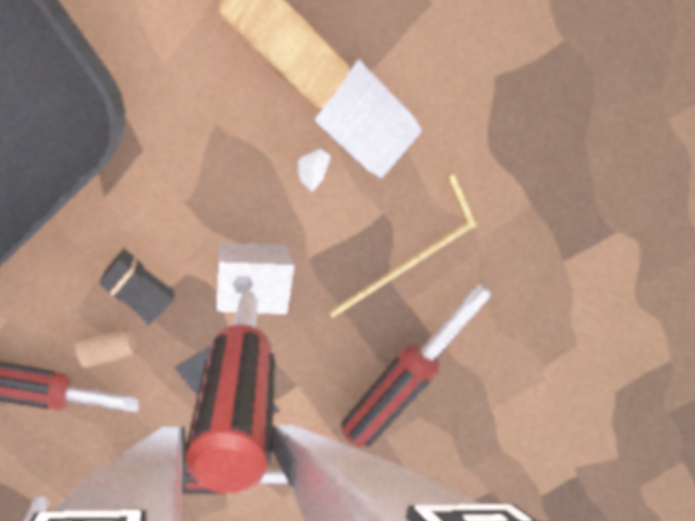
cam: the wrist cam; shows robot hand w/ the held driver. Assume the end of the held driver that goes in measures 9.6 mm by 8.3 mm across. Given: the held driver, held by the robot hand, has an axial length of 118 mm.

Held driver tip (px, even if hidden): (248, 299)
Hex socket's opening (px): (242, 285)
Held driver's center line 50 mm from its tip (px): (241, 353)

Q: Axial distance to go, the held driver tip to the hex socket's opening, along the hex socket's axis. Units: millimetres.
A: Can't tell exactly at this size: probably 8 to 36 mm. A closer look would settle it.
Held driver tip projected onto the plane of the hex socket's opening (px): (246, 278)

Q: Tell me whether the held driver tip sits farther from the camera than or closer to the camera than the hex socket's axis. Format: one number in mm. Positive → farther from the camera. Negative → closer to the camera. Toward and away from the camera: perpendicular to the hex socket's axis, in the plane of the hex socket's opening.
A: -3.6
